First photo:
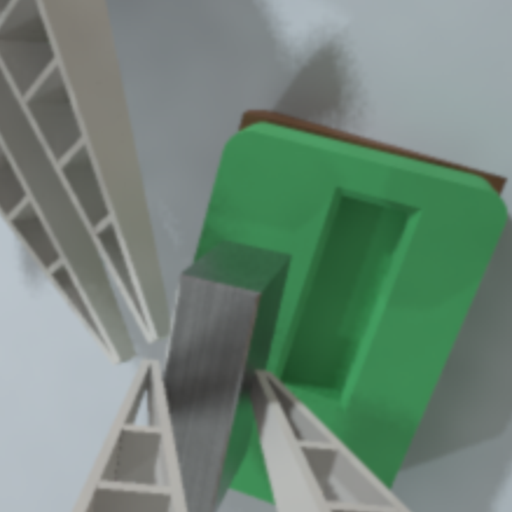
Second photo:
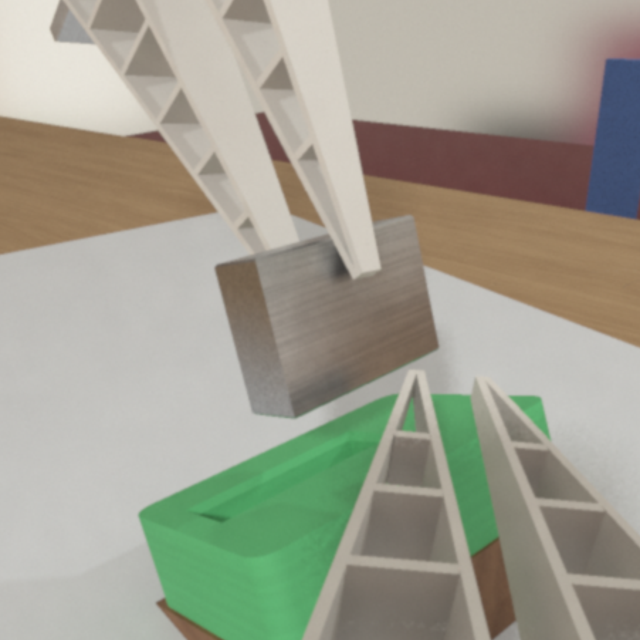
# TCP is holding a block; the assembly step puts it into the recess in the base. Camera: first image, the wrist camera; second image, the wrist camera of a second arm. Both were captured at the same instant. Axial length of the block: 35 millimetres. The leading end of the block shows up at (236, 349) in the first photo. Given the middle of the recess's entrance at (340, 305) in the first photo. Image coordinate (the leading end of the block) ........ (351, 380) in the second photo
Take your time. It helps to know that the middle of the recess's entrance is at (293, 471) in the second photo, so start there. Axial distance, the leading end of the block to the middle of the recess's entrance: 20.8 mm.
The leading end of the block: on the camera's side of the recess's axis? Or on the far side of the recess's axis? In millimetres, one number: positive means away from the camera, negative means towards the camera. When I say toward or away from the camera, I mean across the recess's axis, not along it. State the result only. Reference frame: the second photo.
-10.4
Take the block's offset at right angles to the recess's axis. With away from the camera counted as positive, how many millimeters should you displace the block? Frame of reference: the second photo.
10.4 mm
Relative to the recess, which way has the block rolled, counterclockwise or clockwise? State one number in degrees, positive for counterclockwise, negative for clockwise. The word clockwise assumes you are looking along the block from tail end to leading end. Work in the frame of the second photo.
5
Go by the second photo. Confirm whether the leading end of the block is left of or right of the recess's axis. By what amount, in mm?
20.2 mm right
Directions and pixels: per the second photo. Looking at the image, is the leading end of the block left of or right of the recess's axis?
right
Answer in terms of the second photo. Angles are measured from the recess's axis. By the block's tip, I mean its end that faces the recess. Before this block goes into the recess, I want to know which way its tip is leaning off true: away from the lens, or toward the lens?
Away from the lens
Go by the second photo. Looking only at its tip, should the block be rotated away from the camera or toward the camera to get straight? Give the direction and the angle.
Toward the camera, 3°
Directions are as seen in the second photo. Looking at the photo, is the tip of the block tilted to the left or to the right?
To the left.
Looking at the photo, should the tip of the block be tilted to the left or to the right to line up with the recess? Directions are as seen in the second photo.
To the right.
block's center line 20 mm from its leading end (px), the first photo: (214, 379)
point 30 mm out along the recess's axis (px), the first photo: (333, 345)
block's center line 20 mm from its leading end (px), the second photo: (333, 300)
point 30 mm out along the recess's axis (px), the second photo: (261, 360)
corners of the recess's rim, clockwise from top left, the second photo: (194, 508), (348, 433), (383, 437), (225, 518)
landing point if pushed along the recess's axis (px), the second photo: (373, 460)
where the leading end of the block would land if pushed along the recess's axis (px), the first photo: (249, 323)
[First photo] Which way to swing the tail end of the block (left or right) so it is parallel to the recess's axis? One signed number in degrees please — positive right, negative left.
4
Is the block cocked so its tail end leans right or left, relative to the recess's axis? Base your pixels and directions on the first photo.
left
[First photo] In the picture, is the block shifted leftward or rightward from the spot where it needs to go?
It's shifted leftward.
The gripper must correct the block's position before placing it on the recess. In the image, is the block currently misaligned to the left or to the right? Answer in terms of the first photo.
To the left
